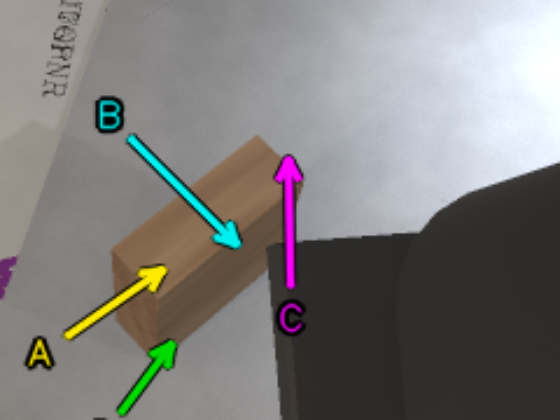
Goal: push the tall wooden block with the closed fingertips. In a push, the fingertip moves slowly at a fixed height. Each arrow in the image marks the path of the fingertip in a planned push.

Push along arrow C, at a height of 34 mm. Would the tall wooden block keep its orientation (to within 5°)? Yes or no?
No
